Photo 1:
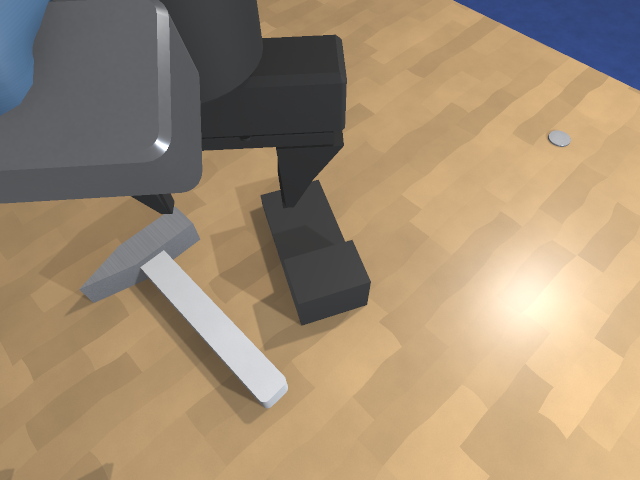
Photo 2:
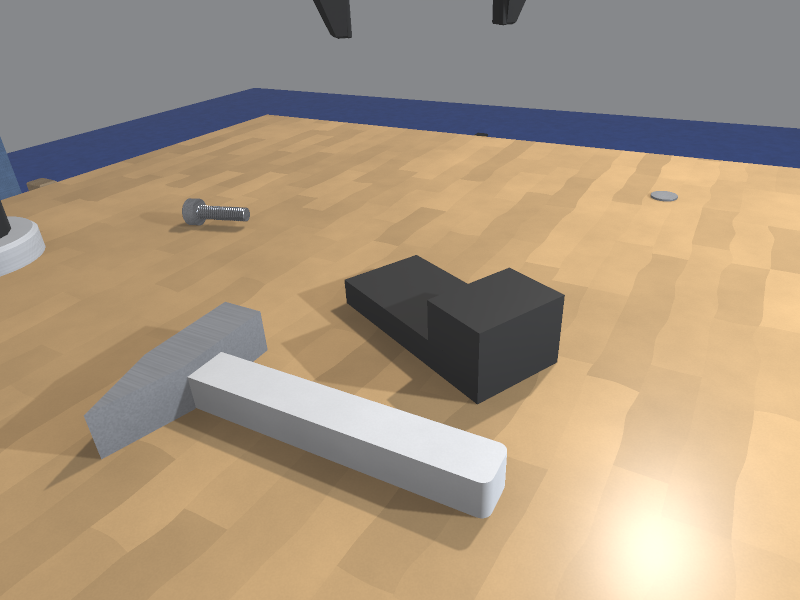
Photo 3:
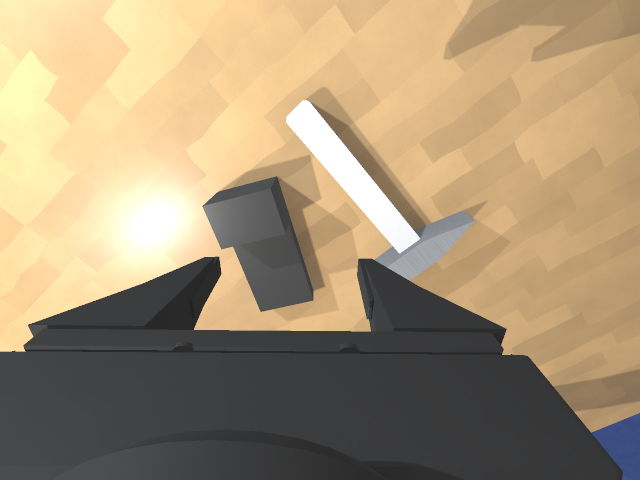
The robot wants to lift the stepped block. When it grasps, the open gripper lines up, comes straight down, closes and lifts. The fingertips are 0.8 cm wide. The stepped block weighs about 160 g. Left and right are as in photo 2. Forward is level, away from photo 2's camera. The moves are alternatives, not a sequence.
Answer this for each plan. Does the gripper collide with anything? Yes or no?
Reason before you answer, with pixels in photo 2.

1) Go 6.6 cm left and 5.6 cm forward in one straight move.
Path of the gripper's tip: [425, 30] to [261, 24]
Height above the table: 17.0 cm to 17.0 cm
Nothing is in the way.
Answer: No

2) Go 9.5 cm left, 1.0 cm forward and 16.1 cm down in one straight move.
Path of the gripper's tip: [425, 30] to [235, 403]
Height above the table: 17.0 cm to 0.9 cm
After 17.6 cm, a finger hits the hammer at [300, 377].
Answer: Yes

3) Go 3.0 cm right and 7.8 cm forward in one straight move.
Path of the gripper's tip: [425, 30] to [486, 9]
Height above the table: 17.0 cm to 17.0 cm
Nothing is in the way.
Answer: No
